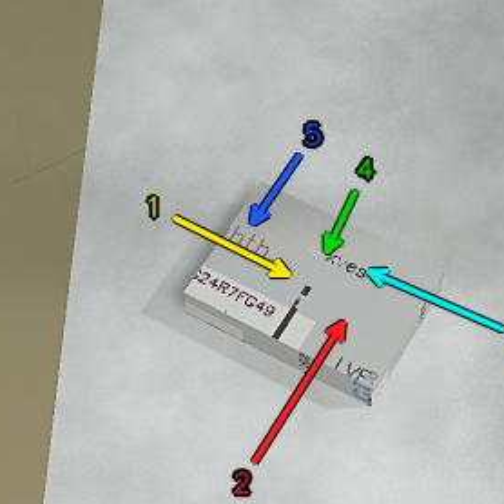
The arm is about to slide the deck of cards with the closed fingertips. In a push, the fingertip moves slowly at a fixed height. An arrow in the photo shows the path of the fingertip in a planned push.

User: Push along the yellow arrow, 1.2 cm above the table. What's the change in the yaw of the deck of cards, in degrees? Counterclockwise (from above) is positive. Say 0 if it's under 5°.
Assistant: 0

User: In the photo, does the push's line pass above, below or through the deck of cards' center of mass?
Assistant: Through it

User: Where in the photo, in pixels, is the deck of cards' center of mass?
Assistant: [314, 291]

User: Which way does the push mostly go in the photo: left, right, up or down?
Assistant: right

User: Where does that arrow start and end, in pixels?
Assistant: From [175, 218] to [287, 273]
